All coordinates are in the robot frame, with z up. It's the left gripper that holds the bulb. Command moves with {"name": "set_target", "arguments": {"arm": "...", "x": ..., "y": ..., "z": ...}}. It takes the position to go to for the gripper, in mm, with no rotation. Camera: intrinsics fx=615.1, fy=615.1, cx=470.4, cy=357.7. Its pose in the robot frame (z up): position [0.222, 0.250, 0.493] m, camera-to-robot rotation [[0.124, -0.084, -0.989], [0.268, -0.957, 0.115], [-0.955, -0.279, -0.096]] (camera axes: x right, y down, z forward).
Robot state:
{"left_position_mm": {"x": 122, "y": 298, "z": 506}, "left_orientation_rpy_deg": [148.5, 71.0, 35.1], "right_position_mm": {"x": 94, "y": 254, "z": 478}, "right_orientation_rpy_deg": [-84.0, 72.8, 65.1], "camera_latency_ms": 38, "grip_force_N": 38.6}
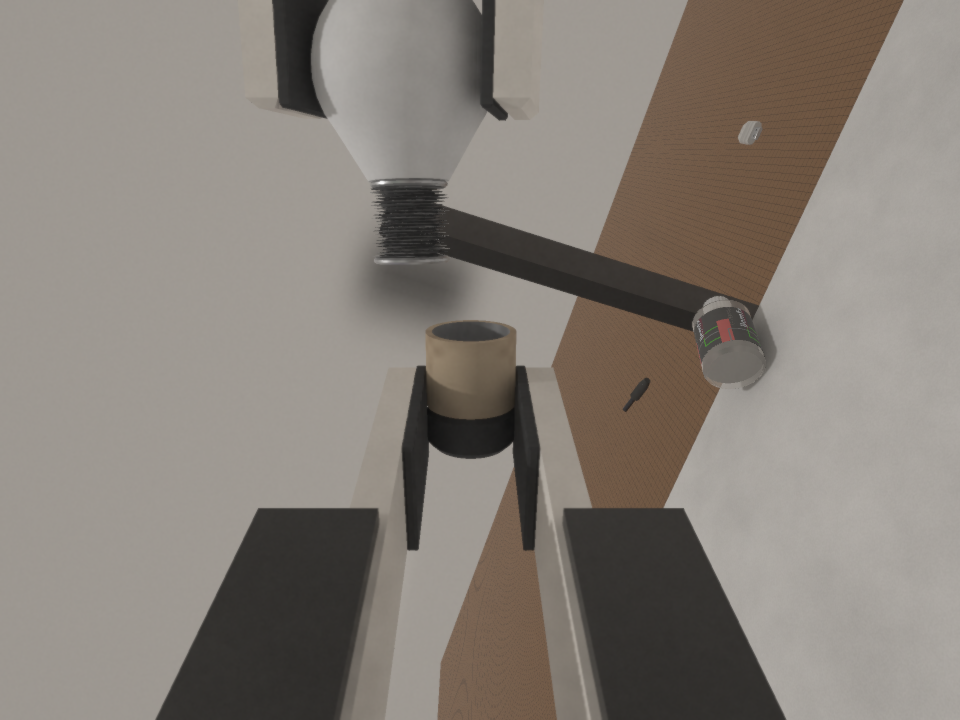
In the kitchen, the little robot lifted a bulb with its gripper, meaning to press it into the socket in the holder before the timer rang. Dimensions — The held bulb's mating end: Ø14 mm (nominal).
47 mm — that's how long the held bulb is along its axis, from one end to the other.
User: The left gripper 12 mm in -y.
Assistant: {"name": "set_target", "arguments": {"arm": "left", "x": 122, "y": 286, "z": 506}}

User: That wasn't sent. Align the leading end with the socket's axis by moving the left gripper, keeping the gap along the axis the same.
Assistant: {"name": "set_target", "arguments": {"arm": "left", "x": 117, "y": 304, "z": 496}}
